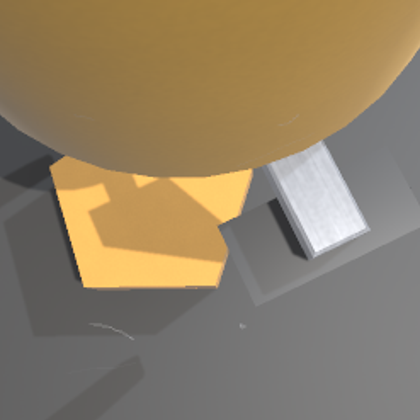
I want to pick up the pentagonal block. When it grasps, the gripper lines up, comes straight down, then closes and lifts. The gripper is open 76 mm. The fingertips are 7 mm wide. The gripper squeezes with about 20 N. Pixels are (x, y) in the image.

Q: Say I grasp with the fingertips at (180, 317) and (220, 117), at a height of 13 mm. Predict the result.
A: It's held firmly, and lifts cleanly.
